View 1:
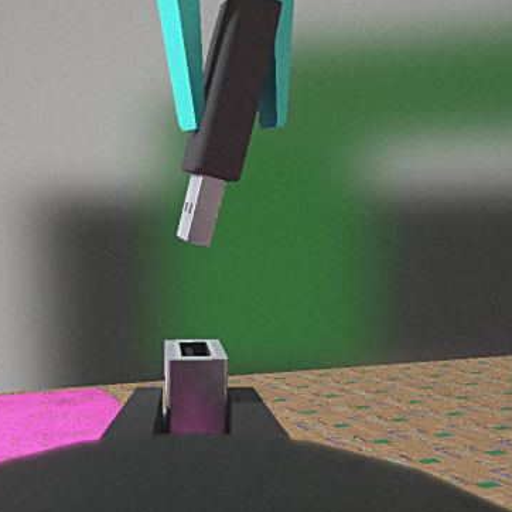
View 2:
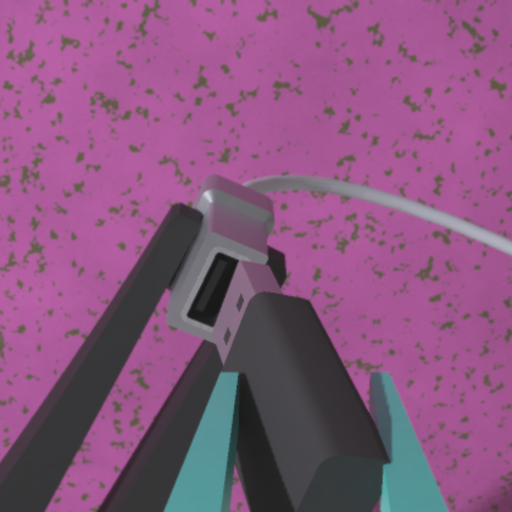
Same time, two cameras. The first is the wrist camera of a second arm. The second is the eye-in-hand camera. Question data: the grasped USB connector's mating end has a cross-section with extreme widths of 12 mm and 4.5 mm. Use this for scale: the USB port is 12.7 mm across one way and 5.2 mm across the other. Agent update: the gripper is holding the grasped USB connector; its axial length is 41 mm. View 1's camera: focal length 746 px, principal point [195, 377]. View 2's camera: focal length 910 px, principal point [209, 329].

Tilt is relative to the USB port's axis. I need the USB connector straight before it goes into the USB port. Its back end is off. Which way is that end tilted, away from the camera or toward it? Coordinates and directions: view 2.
Away from the camera.

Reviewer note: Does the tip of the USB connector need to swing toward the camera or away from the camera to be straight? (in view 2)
The tip needs to swing 6° away from the camera.

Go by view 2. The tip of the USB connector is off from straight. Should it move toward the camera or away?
away

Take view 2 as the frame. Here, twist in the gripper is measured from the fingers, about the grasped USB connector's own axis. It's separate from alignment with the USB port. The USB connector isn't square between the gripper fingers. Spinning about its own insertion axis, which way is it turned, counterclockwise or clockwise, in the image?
clockwise

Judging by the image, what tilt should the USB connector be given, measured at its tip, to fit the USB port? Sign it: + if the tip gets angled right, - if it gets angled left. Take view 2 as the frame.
13°

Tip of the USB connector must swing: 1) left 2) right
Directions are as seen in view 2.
2

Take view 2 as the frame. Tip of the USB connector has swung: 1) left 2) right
1

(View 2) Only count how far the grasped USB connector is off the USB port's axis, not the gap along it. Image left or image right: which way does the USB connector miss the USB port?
Image right

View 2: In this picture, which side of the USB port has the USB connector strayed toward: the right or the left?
It has strayed toward the right.

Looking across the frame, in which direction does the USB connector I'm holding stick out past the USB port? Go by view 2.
To the right.

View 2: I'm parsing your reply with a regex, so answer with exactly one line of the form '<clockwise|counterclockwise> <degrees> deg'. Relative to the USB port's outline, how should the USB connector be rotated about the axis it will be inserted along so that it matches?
clockwise 6 deg

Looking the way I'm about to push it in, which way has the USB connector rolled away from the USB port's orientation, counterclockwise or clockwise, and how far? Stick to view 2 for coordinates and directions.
Counterclockwise, 6°.

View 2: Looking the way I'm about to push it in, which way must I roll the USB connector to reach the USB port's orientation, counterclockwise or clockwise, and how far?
Clockwise, 6°.

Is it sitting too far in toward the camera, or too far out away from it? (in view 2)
Too far in toward the camera

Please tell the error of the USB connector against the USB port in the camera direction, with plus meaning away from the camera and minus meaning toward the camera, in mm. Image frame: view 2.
-7.8 mm

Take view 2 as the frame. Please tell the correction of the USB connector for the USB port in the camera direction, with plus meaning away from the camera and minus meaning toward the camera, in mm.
+7.8 mm
